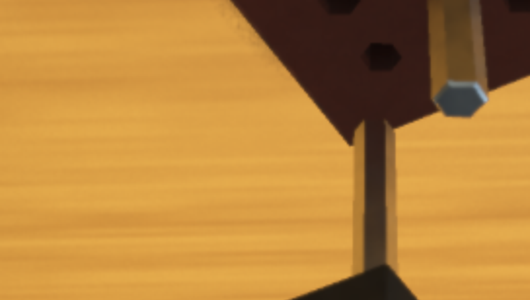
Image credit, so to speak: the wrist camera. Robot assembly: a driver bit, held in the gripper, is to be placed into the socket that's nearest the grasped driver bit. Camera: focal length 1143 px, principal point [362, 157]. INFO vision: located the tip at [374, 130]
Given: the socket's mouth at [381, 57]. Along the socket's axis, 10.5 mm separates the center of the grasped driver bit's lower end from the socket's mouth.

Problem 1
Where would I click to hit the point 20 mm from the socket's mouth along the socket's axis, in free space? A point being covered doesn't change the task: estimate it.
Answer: [380, 202]
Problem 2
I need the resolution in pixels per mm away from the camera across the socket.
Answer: 7.4
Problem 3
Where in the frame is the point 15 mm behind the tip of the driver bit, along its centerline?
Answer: [375, 250]
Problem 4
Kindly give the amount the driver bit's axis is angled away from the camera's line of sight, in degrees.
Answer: 44°
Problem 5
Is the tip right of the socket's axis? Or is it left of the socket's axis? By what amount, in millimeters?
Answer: left, 0.6 mm
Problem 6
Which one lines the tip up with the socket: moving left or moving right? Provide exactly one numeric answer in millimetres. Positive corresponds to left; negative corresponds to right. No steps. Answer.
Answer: -0.6
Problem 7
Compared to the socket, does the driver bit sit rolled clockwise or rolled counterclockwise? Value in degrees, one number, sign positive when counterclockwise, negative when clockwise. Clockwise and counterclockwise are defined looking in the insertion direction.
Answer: 0
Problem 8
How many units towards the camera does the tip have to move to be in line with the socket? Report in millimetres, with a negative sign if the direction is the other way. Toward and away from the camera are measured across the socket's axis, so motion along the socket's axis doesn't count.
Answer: +0.2
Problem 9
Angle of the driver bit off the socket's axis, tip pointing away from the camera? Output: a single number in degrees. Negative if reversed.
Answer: 0
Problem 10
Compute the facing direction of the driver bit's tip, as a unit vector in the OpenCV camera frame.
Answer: [0.01, -0.72, 0.70]
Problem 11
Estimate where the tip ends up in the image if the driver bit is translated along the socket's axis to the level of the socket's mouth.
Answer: [375, 59]
